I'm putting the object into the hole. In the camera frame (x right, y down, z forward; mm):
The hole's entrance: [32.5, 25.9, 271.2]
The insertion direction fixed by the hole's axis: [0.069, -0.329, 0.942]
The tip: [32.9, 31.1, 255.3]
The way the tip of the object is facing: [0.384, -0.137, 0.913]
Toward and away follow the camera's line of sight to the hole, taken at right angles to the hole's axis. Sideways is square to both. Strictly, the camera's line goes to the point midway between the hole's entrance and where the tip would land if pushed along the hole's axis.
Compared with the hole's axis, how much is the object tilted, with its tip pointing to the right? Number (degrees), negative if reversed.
17

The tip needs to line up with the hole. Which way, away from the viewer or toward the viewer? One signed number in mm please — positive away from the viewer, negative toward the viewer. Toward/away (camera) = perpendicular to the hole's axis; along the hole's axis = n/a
0.2

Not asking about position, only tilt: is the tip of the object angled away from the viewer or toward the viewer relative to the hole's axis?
Away

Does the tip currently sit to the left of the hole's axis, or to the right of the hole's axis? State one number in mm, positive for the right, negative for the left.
1.6
